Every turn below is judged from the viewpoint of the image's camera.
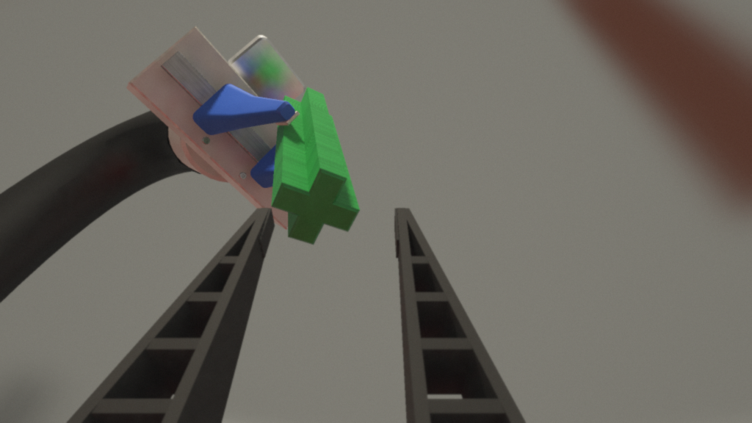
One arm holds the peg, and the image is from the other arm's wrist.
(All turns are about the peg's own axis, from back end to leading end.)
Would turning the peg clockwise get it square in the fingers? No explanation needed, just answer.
Yes
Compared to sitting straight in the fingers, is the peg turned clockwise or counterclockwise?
Counterclockwise
